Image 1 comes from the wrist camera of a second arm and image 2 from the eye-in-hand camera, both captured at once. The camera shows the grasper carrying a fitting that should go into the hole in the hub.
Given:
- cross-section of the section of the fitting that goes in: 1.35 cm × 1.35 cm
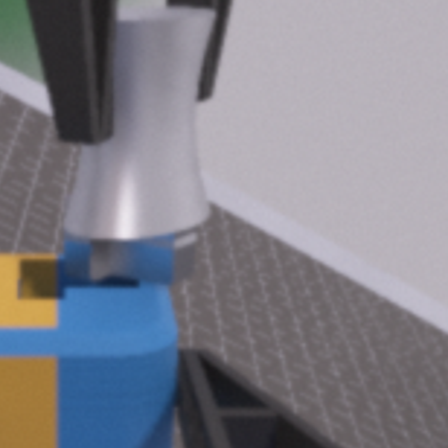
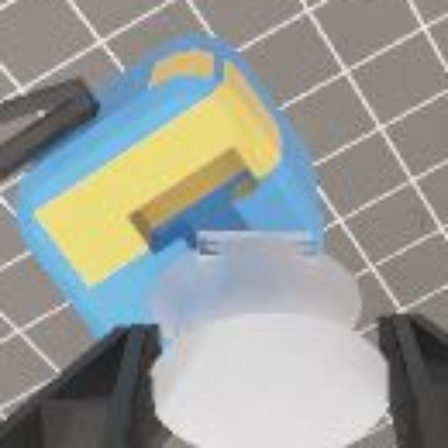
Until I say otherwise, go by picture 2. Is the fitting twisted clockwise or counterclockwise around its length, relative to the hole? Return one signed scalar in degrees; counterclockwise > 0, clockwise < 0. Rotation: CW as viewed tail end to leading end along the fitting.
-36
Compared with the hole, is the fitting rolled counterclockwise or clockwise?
Clockwise
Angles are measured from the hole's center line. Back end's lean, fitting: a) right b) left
a
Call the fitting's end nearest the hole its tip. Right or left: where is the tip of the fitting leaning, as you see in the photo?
left
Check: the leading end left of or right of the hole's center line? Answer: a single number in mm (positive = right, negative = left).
4
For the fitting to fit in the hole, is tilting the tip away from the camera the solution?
No
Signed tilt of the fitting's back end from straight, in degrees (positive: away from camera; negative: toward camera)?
-2°
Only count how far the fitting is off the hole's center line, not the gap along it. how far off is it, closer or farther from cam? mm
farther, 6 mm
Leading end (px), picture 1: (137, 273)
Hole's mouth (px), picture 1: (78, 278)
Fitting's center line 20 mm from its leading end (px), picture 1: (140, 118)
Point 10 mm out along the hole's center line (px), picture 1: (79, 203)
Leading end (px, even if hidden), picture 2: (252, 283)
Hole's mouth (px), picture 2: (216, 232)
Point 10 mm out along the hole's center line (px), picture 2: (214, 260)
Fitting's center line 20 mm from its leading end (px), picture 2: (262, 342)
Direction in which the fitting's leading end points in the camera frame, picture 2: [-0.05, -0.31, 0.95]
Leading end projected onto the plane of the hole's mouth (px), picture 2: (252, 281)
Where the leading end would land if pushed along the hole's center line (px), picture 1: (137, 278)
